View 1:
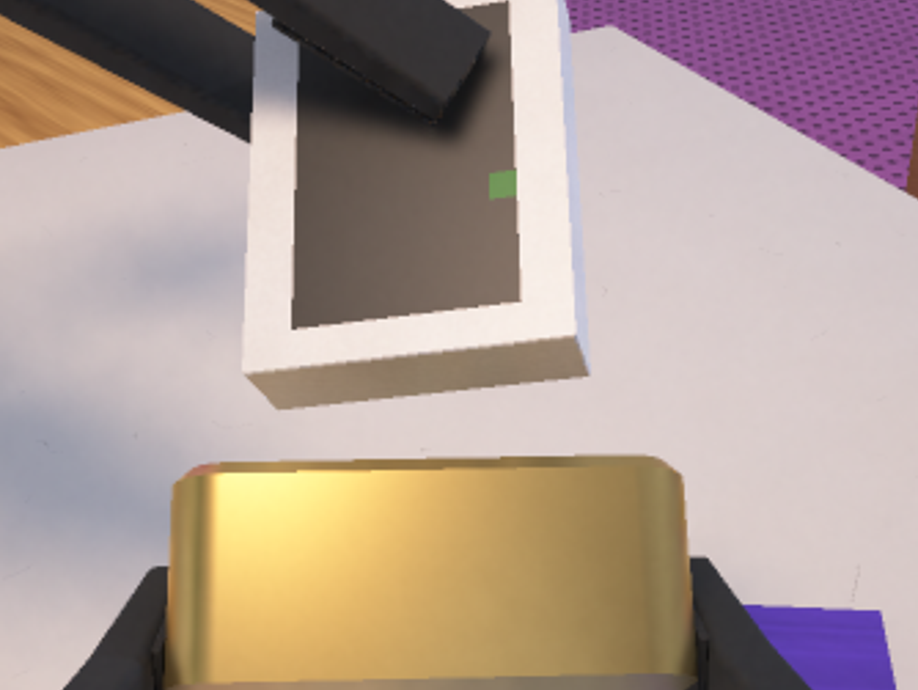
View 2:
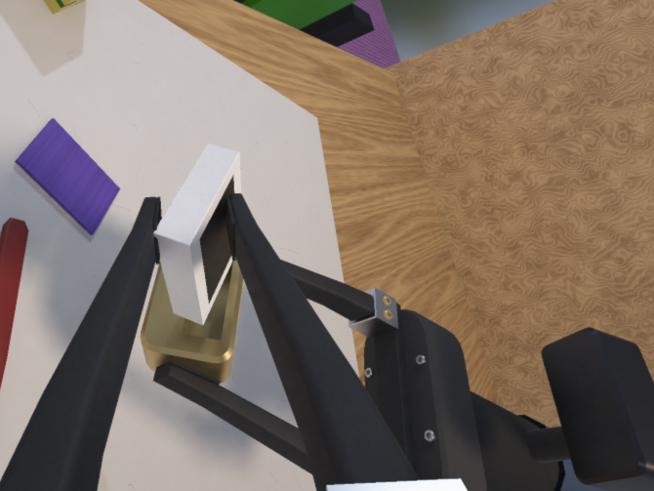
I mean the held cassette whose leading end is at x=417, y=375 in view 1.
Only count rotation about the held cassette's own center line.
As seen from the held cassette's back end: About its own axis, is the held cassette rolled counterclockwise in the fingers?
No
